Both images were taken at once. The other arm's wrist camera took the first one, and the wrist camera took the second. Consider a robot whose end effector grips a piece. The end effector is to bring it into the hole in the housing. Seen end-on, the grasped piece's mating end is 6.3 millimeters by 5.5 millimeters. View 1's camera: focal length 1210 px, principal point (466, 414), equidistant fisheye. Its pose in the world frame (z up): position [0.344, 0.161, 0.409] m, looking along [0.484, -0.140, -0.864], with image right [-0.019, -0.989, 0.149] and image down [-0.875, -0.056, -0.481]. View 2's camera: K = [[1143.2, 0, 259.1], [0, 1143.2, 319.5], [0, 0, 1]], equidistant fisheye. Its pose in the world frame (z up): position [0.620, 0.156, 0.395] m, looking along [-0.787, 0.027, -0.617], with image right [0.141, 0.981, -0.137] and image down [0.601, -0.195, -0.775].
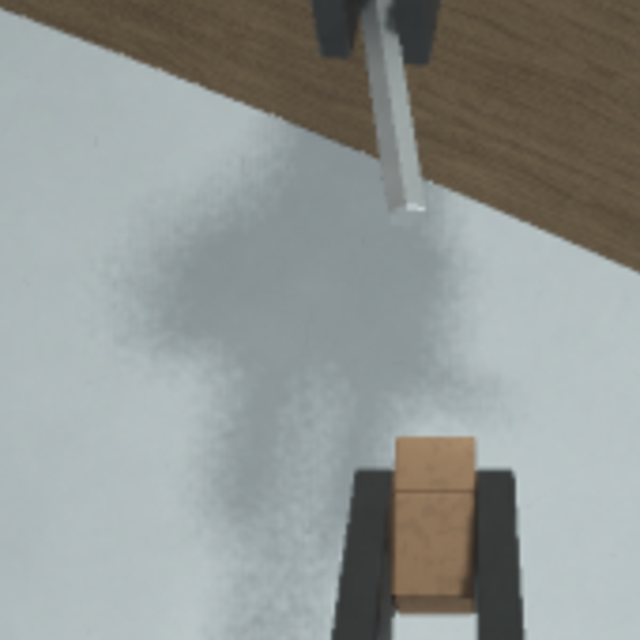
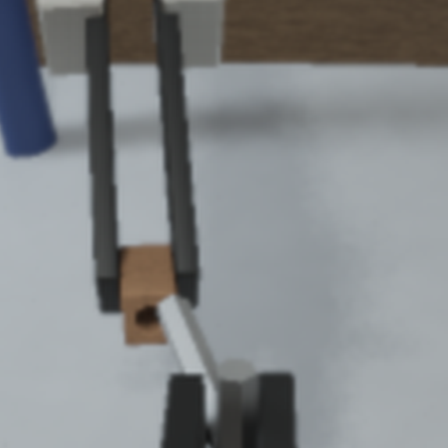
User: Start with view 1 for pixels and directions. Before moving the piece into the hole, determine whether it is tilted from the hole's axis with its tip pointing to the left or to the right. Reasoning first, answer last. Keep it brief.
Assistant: Tip at (407, 217)
30 mm back along its center line: (384, 60)
If it were straight, that would be at (412, 57)
The difference has a component of 27.9 px to the left
At about 6.32 px/mm, that's 27.9 / 6.32 = 4.4 mm
Its rear end leans asin(4.4 / 30) = 8° that way, so its tip points to the right
Final answer: right
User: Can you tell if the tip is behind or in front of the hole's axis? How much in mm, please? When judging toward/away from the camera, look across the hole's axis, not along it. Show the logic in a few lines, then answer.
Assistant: View 1: tip at (407, 217), hole at (436, 450)
View 2: tip at (173, 308), hole at (150, 320)
Let g be the gap along the axis, d the offset away from view 1's camera, and s the offset to the right in view 1
s ≈ -4.8 mm
In view 1 it looks 33.7 mm out along the axis: 0.94 g - 0.34 d = 33.7
In view 2 it looks -1.8 mm out along the axis: 0.5 g + 0.87 d + 0.02 s = -1.8
Solving: g = 29.1 mm, d = -18.7 mm
Final answer: 18.7 mm in front
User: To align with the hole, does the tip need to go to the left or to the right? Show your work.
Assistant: Tip at (407, 217), hole at (436, 450)
Gap along the axis ≈ 29.0 mm
Pushed straight in, it lands at (403, 402)
Its miss has a component of 33.6 px to the left
Scale that way ≈ 7.02 px/mm
Offset = 33.6 / 7.02 = 4.8 mm
Final answer: right
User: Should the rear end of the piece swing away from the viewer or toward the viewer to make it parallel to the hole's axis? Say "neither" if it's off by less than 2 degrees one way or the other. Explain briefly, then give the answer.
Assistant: Tip at (407, 217)
30 mm back along its center line: (384, 60)
If it were straight, that would be at (412, 57)
The difference has a component of 2.4 px away from the viewer
At about 3.89 px/mm, that's 2.4 / 3.89 = 0.6 mm
Its rear end leans asin(0.6 / 30) = 1° that way, so its tip points toward the viewer
Final answer: neither
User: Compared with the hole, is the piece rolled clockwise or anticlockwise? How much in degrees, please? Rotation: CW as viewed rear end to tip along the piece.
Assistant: Can't tell exactly from this view: somewhere between 9 degrees clockwise and 23 degrees anticlockwise. A closer look or another angle would help.
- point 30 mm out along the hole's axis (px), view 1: (437, 273)
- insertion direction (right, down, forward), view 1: [0.00, 0.93, -0.37]
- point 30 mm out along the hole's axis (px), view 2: (156, 399)
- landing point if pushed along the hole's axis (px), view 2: (165, 239)
